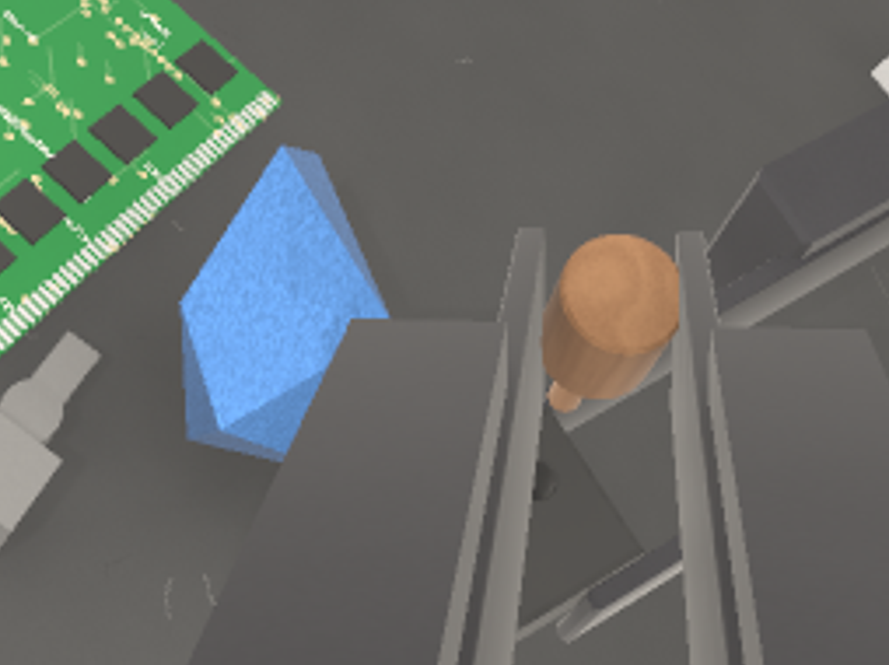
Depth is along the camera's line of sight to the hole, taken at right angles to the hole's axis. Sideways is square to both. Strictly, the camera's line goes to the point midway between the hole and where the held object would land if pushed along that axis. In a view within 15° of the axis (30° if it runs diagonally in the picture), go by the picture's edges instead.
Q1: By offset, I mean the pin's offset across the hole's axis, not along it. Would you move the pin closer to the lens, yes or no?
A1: Yes
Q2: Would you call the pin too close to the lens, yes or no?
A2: No
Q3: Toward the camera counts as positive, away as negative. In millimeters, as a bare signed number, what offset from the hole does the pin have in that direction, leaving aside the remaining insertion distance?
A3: -9.2
